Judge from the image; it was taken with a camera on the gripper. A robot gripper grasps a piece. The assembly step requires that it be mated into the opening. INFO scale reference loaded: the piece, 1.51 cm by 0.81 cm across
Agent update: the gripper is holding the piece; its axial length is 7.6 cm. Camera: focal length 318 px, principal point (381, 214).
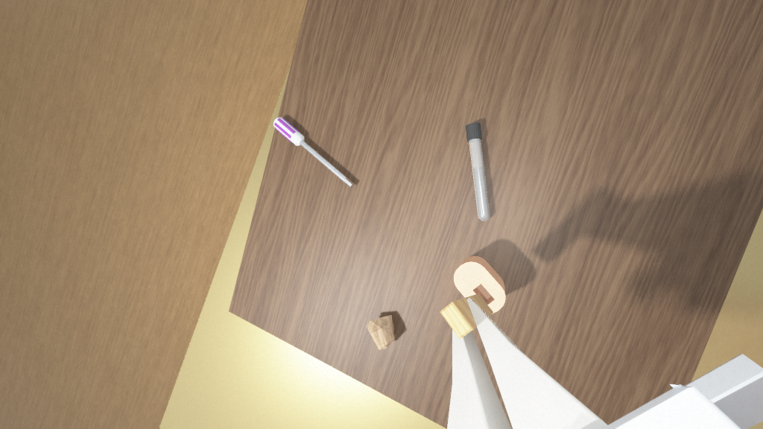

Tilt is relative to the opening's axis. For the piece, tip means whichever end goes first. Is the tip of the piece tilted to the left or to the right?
The tip is tilted to the right.
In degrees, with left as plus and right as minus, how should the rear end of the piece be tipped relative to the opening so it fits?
-6.1°
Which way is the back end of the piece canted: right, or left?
It's canted left.
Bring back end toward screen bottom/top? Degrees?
Toward screen bottom, 9.2°
